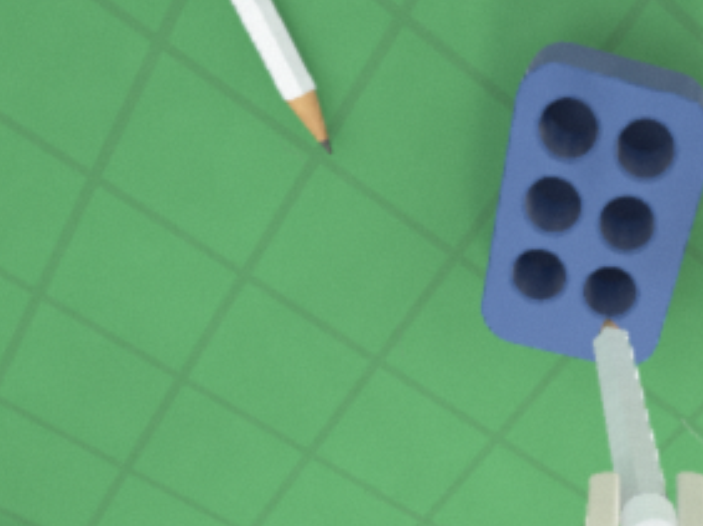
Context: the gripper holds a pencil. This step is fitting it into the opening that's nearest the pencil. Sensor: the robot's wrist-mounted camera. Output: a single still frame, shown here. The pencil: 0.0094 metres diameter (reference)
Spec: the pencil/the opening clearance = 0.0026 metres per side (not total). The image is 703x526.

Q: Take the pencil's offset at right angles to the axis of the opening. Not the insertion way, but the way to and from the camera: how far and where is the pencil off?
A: 2.8 mm too close to the camera
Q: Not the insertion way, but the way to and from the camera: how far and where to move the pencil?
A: 2.8 mm farther from the camera
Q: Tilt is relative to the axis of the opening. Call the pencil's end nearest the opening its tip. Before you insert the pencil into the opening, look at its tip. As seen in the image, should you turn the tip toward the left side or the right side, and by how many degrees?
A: The right side, 6 degrees
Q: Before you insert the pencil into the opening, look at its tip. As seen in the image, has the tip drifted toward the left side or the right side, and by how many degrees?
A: The left side, 6 degrees
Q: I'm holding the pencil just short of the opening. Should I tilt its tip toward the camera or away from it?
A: Toward the camera.
